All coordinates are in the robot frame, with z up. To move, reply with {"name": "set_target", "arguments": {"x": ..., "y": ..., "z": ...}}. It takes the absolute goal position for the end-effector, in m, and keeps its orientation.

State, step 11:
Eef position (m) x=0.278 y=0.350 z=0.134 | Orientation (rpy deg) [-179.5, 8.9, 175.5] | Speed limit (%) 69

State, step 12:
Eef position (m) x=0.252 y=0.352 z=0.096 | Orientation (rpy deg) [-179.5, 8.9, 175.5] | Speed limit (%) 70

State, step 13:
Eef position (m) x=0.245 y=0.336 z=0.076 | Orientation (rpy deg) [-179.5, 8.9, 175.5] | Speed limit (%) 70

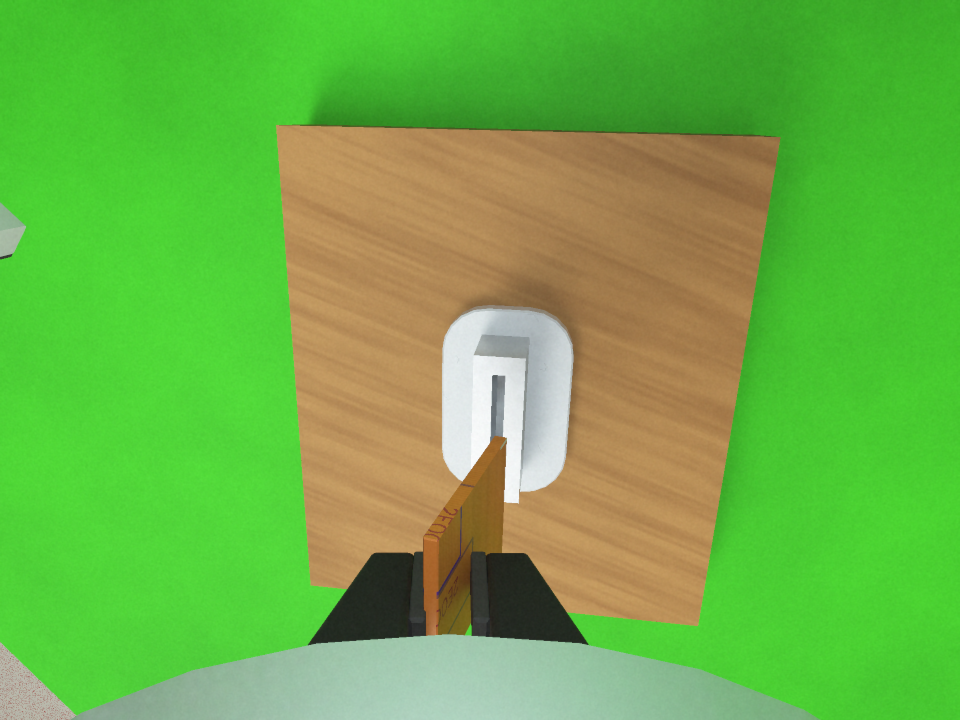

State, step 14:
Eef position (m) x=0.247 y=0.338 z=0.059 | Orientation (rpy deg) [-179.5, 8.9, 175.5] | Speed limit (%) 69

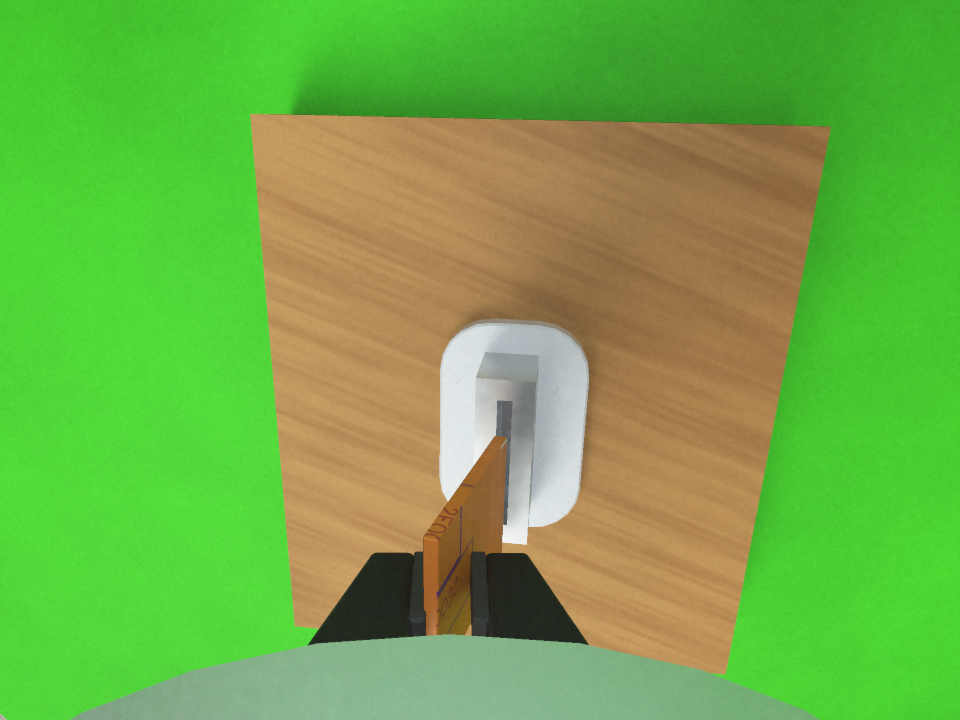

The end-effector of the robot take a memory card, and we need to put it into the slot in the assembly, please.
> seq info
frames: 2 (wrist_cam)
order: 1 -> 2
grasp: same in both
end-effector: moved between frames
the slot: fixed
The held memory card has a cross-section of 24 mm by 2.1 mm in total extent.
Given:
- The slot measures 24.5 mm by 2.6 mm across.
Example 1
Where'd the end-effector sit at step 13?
x=0.245 y=0.336 z=0.076

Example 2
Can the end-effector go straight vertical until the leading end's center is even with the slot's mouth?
{"name": "set_target", "arguments": {"x": 0.247, "y": 0.338, "z": 0.054}}
